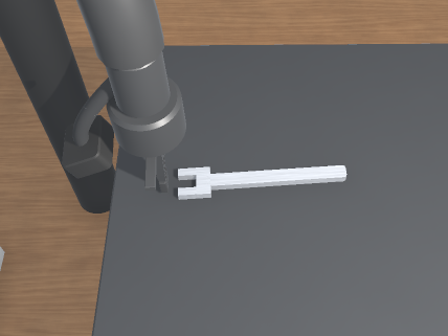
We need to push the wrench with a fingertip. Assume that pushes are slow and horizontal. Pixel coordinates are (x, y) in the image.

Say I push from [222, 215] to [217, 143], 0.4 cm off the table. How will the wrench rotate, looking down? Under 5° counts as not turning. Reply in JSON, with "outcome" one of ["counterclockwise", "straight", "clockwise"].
{"outcome": "clockwise"}
